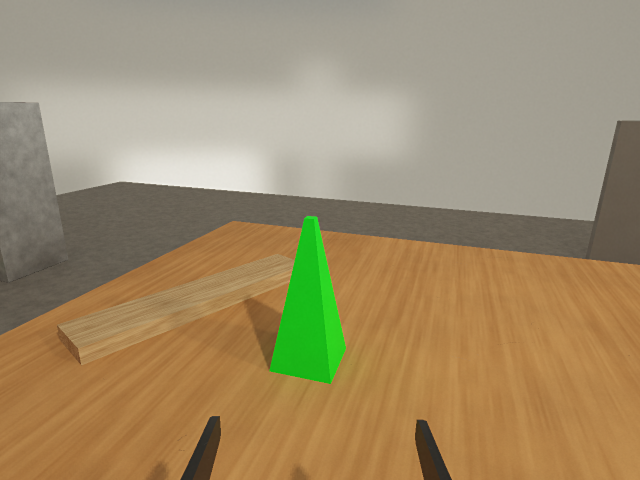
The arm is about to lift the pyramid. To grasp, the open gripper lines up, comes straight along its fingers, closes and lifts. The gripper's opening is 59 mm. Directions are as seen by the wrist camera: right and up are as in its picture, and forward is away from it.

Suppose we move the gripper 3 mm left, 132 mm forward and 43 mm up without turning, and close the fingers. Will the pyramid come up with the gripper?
Yes

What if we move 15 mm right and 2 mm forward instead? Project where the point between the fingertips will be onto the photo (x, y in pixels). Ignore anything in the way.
(365, 423)

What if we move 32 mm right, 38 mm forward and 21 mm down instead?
(400, 435)

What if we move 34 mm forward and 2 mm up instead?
(318, 381)

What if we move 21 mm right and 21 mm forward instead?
(378, 399)

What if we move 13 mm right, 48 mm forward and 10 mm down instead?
(350, 397)

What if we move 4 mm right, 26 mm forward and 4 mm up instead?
(330, 382)

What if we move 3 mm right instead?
(329, 426)

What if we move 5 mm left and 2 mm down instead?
(300, 434)
